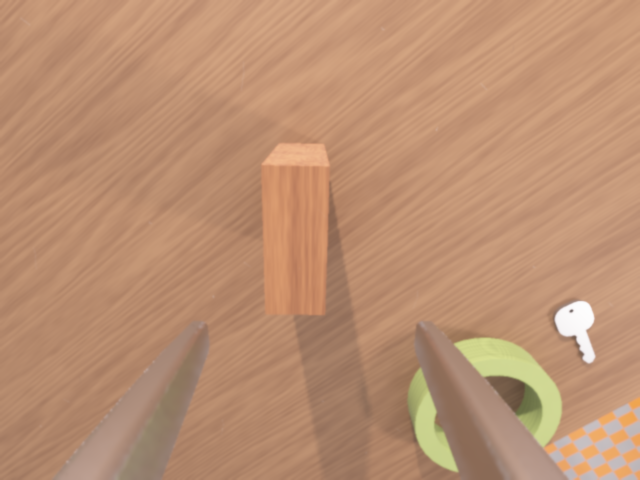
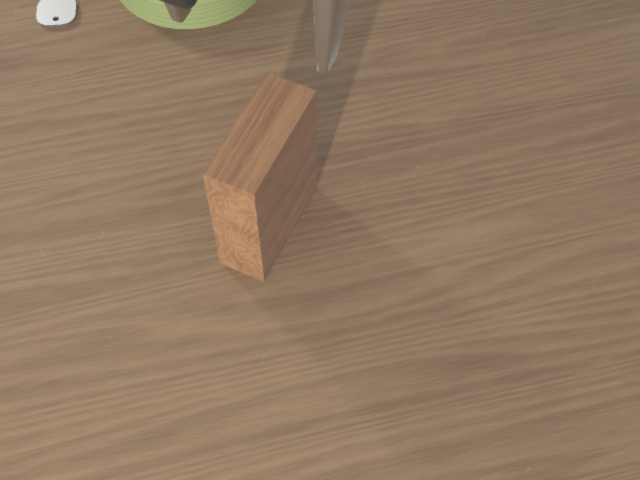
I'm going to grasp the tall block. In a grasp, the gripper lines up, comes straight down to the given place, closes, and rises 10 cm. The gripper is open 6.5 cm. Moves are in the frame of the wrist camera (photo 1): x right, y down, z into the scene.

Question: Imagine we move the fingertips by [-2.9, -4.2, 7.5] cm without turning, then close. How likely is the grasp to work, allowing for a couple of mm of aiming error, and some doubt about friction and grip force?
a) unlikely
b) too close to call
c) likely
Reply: b
